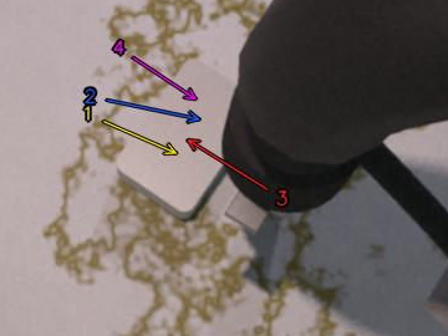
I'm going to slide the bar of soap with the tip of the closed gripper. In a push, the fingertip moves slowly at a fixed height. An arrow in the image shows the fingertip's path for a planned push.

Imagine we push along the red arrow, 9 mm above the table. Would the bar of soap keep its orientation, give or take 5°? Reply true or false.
true
